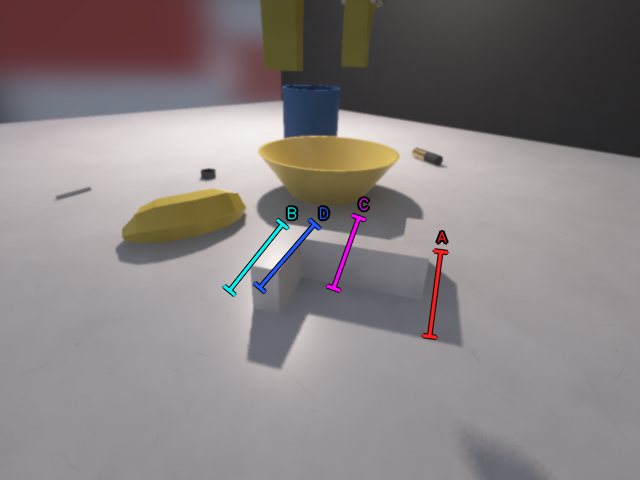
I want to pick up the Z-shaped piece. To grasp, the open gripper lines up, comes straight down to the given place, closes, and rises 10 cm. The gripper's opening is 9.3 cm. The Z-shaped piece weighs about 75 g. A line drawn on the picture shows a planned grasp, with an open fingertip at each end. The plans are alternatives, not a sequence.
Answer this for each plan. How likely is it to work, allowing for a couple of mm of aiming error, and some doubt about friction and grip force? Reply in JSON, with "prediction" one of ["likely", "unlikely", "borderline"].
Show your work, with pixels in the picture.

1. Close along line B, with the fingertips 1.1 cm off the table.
Open fingertips: (229, 290) and (282, 224)
Way in: clear.
Between the pads: nothing. They close 0.5 cm to the side of it.
Answer: {"prediction": "unlikely"}

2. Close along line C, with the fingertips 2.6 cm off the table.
Open fingertips: (333, 288) and (358, 217)
Way in: clear.
The fingers overlap it by 0.4 cm from their tips.
Width at the pads: 1.6 cm
Once gripped, the pads press on it head-on.
Weight: about 75 g
Center of mass: (350, 260), 0.2 cm horizontally from the middle of where it's gripped
The pads can hold that.
Answer: {"prediction": "likely"}
